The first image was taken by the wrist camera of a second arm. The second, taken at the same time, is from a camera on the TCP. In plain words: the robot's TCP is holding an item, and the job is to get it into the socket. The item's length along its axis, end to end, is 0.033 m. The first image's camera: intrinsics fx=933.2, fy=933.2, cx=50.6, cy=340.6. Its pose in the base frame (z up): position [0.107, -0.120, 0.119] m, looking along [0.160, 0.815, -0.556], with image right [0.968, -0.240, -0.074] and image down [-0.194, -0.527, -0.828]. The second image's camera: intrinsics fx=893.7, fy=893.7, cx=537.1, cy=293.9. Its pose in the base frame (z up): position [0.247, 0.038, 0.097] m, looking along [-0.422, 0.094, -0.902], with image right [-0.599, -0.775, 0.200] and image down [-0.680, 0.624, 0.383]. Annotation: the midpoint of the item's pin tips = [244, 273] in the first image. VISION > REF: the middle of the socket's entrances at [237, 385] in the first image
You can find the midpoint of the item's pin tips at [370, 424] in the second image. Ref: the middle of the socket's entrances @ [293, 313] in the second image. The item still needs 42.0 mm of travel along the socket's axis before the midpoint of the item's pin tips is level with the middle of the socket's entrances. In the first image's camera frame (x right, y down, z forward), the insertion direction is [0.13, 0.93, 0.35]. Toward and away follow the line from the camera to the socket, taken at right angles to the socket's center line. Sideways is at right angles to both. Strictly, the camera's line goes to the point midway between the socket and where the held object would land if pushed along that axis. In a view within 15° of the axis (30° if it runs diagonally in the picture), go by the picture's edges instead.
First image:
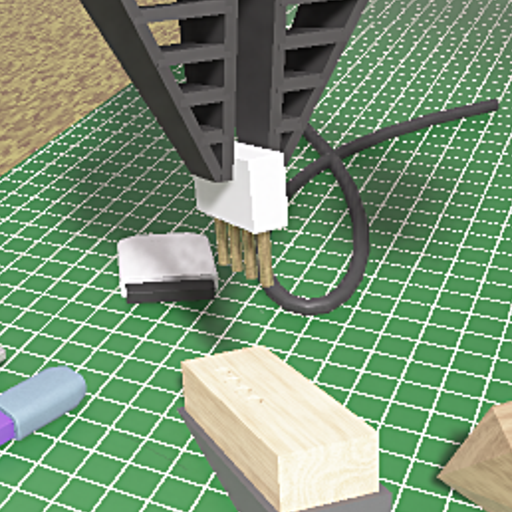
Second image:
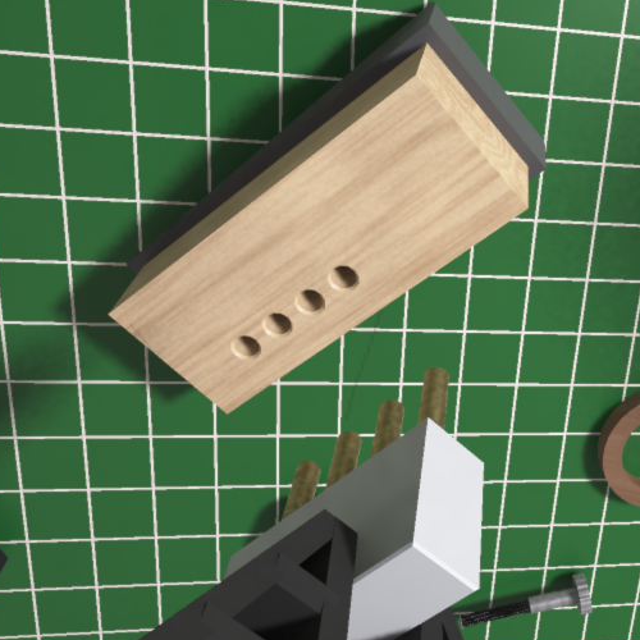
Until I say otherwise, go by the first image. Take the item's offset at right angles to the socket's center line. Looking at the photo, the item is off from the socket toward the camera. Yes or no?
Yes
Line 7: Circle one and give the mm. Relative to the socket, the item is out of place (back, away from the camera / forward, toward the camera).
Forward, toward the camera, 22.5 mm
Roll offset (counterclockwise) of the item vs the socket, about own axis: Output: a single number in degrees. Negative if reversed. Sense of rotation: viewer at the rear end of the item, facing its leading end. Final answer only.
4
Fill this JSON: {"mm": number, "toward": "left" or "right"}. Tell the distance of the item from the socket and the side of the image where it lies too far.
{"mm": 3.9, "toward": "right"}
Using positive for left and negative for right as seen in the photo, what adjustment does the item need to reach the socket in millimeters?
+3.9 mm
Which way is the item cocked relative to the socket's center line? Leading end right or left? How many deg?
Right, 1°
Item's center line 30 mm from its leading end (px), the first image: [235, 160]
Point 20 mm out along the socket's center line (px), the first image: [233, 322]
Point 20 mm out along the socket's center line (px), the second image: [265, 382]
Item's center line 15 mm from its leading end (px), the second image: [353, 509]
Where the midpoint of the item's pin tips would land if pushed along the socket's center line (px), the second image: [407, 266]
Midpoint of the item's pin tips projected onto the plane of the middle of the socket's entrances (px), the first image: [253, 417]
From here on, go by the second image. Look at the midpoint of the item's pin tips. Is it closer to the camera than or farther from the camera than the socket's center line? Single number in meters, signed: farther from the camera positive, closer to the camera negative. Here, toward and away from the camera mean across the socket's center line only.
-0.0164
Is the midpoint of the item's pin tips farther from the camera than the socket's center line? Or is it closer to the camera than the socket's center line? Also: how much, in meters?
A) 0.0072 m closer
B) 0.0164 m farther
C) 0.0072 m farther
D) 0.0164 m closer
D
